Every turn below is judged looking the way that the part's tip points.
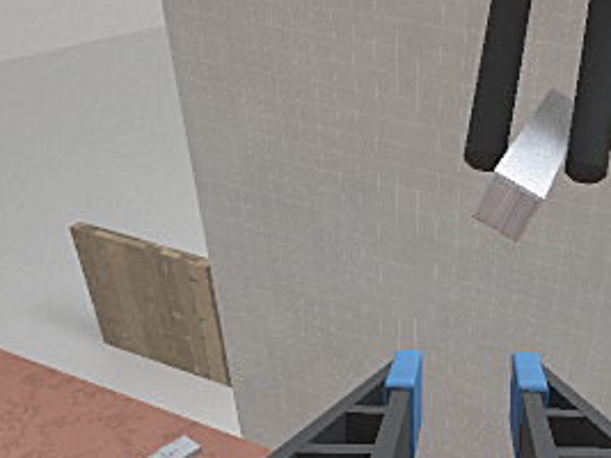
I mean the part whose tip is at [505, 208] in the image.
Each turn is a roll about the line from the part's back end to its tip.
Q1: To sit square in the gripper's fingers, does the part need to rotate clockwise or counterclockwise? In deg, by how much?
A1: 22° clockwise
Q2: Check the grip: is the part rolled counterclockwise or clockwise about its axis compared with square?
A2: Counterclockwise
